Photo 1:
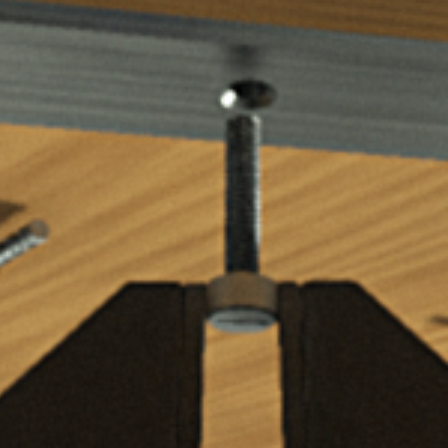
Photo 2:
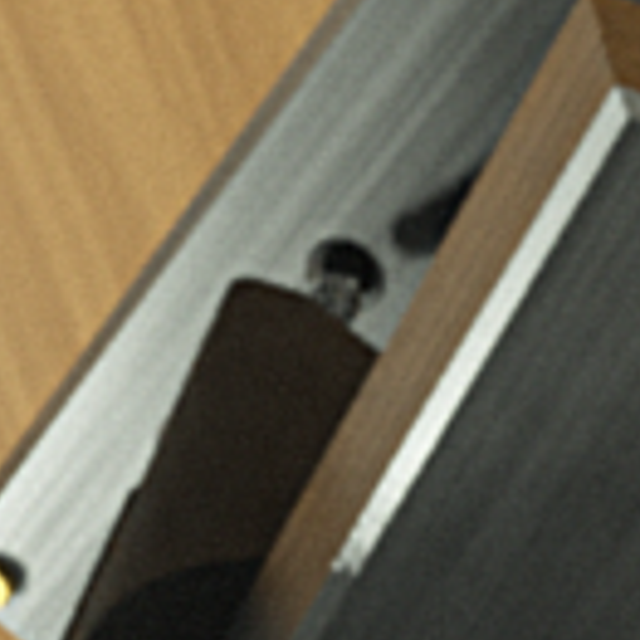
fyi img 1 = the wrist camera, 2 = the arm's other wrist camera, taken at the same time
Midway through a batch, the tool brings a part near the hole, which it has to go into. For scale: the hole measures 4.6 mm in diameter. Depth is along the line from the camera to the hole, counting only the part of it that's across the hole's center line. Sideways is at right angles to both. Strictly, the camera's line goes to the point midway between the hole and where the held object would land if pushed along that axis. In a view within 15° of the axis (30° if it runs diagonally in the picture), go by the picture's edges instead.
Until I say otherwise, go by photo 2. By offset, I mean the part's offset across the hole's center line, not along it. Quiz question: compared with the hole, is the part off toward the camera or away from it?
Toward it
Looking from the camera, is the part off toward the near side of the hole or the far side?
Near side
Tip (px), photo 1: (242, 122)
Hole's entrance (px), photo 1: (248, 95)
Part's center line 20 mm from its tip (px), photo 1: (242, 287)
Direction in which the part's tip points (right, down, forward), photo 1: [0.00, -0.90, 0.45]
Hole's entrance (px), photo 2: (345, 275)
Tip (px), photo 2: (337, 296)
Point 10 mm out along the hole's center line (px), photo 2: (297, 337)
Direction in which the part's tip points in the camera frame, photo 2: [0.40, -0.43, 0.81]
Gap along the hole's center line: 3.9 mm
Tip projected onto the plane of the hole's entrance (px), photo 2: (356, 272)
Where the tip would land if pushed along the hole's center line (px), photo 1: (242, 92)
